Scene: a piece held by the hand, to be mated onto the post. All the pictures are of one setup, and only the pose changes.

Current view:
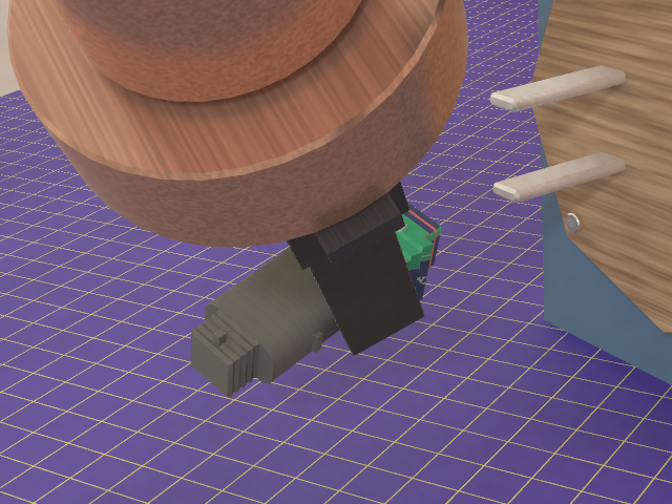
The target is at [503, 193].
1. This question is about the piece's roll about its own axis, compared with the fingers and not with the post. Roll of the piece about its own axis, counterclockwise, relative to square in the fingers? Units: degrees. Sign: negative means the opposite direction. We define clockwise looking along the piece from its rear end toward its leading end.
6
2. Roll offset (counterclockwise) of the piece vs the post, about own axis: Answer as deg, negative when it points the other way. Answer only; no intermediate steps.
-26
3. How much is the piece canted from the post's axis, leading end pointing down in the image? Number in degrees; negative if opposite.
-16
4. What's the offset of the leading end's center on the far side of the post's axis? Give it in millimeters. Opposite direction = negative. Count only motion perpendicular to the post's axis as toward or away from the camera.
3.5
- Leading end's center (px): [405, 221]

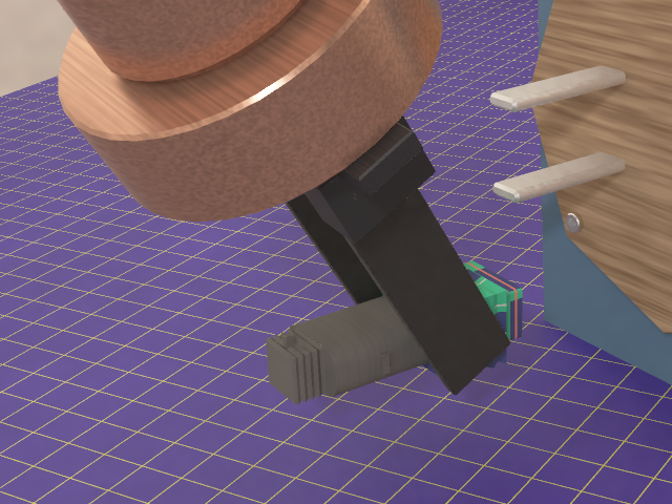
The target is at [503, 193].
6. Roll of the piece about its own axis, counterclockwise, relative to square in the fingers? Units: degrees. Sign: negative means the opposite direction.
5
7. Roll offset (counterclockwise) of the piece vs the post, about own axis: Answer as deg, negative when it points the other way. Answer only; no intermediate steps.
-2
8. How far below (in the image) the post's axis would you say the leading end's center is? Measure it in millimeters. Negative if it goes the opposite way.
27.1
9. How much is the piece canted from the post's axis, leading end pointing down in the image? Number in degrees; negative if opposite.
0
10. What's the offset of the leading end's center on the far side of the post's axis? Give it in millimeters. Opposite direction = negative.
15.4
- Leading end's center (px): [496, 297]

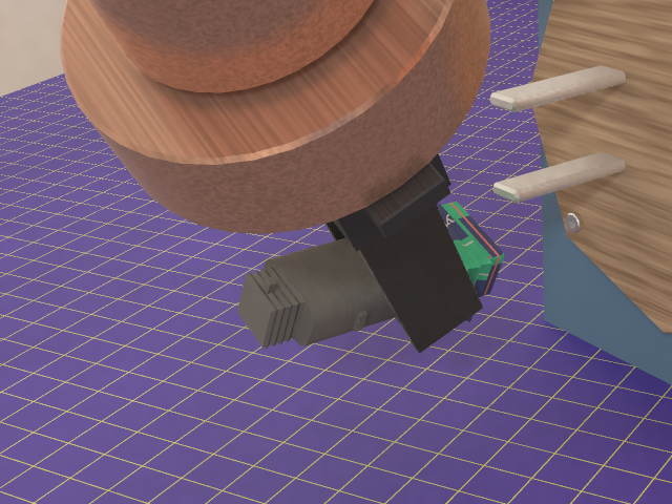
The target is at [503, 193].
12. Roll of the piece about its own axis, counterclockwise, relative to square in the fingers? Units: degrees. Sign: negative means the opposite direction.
0
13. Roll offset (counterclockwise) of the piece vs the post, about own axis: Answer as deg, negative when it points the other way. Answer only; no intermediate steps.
-25
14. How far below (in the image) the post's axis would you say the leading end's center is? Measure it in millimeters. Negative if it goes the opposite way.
11.7
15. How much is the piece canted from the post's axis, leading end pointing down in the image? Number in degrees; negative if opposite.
1
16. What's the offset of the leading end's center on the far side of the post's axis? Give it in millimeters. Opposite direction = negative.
8.0
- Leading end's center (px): [473, 247]

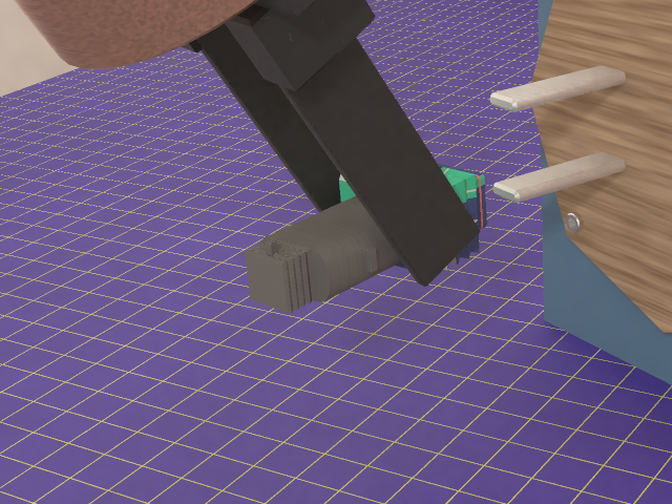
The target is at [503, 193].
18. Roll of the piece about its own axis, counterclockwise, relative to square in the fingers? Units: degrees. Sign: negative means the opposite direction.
0
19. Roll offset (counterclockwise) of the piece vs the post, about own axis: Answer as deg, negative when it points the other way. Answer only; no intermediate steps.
0
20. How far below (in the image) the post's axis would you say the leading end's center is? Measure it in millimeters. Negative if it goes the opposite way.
-4.2
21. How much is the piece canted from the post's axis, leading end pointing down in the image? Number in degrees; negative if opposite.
-7
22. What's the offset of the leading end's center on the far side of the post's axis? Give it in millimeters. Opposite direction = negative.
6.8
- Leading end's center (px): [453, 192]
